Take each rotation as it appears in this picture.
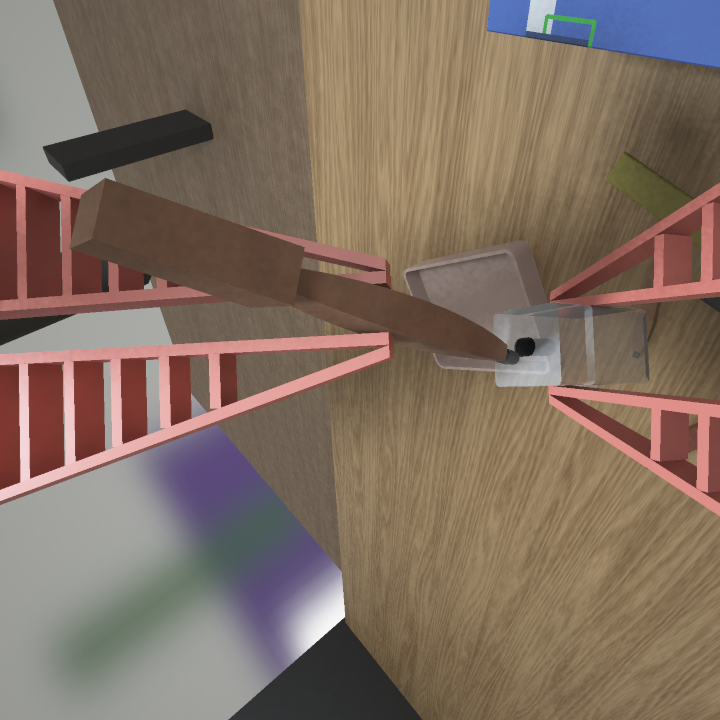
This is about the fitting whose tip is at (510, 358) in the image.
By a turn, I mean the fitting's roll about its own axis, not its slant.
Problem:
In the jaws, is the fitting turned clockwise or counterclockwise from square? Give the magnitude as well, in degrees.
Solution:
6 degrees clockwise
